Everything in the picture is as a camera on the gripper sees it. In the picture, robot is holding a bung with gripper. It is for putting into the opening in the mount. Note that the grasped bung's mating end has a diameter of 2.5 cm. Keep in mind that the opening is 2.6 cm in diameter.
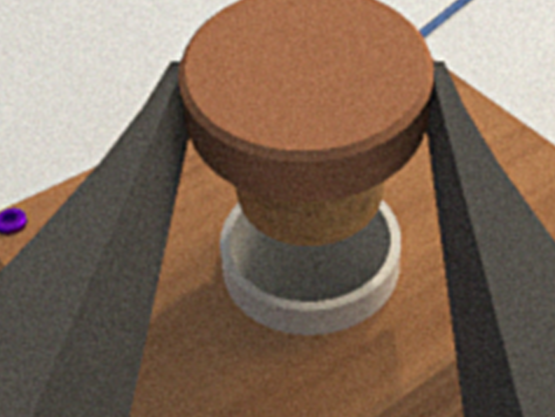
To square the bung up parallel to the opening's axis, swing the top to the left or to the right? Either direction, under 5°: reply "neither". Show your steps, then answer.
Leading end at (310,185)
20 mm back along its center line: (307,96)
If it were straight, that would be at (307,86)
The difference has a component of 0.0 px to the right
At about 6.98 px/mm, that's 0.0 / 6.98 = 0.0 mm
Its top leans asin(0.0 / 20) = 0° that way
Answer: neither
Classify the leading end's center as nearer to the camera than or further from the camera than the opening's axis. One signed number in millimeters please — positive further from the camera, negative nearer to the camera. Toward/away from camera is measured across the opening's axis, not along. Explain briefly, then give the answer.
Leading end at (310,185), opening at (310,237)
Gap along the axis ≈ 8.5 mm
Pushed straight in, it lands at (311,222)
Its miss has a component of 14.5 px further from the camera
Scale that way ≈ 4.57 px/mm
Offset = 14.5 / 4.57 = 3.2 mm
Answer: +3.2
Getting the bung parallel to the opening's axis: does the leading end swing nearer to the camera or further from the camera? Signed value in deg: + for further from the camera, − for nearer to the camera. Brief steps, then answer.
If it were straight, the bung would be seen about 45° from end-on
It's seen about 39° from end-on
Its top leans 45 - 39 = 6° nearer to the camera, so its leading end points further from the camera
Answer: -6
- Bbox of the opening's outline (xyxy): [230, 180, 391, 301]
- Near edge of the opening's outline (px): (312,301)
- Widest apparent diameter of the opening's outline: 161 px
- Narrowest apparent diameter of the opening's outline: 120 px
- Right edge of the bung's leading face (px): (383,183)
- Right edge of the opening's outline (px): (390,234)
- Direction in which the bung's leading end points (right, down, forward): [0.00, 0.70, 0.72]
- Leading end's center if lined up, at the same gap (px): (309,200)
